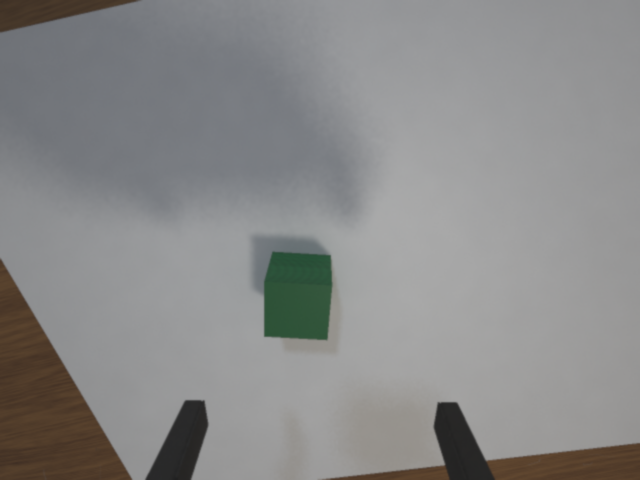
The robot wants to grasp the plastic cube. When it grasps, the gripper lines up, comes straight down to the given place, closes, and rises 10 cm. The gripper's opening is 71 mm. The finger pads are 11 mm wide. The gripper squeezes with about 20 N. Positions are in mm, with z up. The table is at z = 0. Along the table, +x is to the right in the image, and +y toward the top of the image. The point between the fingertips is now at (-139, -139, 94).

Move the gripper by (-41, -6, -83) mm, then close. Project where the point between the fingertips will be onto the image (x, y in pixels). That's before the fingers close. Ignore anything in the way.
(241, 289)

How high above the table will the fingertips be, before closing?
12 mm

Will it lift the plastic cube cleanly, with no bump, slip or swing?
No

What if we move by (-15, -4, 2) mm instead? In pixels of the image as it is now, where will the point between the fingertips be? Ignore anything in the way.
(272, 427)

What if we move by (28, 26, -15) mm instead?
(409, 314)

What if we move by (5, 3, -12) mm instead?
(336, 376)
